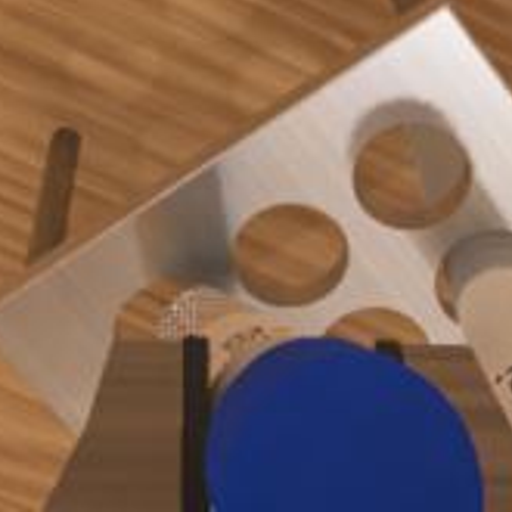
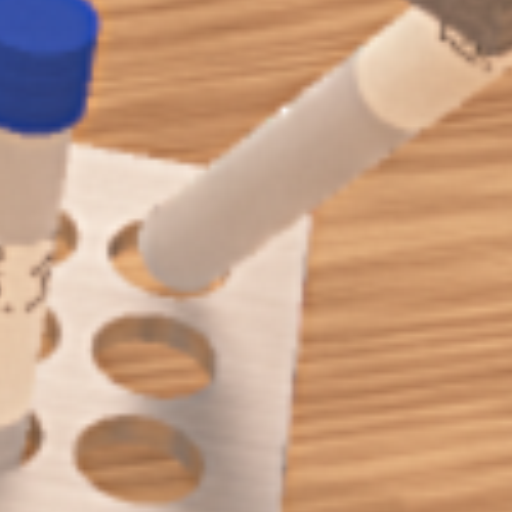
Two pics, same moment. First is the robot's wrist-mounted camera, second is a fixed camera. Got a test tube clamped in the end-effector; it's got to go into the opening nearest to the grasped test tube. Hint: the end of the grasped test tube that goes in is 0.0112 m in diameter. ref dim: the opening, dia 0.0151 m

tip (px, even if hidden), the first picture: (202, 335)
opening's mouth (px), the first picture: (171, 333)
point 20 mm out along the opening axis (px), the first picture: (168, 445)
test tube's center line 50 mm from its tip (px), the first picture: (242, 377)
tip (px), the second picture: (176, 251)
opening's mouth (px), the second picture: (169, 258)
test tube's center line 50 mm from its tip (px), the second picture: (387, 92)
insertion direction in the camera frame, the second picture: [-0.06, 0.85, 0.52]
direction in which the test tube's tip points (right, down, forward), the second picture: [-0.35, 0.47, 0.81]
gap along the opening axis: 5.5 mm
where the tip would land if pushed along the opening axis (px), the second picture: (170, 286)
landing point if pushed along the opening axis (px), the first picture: (202, 307)
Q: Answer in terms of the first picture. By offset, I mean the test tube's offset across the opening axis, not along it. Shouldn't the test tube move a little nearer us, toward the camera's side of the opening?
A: No
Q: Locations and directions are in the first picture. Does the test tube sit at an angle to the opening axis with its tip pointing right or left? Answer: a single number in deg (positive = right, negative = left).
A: -3
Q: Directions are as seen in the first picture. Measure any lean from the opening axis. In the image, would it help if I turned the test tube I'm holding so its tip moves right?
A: Yes
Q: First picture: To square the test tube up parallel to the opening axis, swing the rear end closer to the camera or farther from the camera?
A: farther
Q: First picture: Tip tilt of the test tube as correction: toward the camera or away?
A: As correction, the tip should be tilted 32° toward the camera.
